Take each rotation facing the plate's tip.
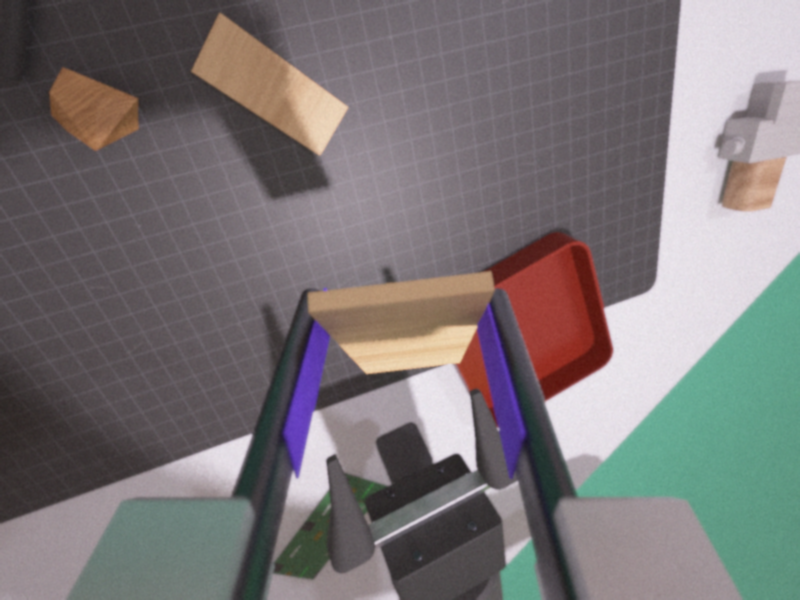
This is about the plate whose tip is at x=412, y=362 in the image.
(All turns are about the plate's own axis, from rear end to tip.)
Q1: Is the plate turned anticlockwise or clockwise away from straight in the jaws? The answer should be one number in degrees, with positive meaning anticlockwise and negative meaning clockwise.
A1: -6
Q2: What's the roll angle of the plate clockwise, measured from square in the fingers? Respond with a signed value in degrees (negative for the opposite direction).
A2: 6
